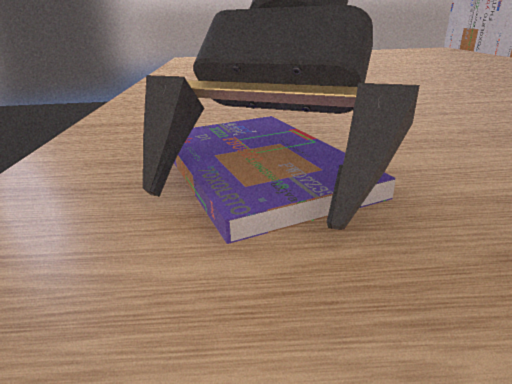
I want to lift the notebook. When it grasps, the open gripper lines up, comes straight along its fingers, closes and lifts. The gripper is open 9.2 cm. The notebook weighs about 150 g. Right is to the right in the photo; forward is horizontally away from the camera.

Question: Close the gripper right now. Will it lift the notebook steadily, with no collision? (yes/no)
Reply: no
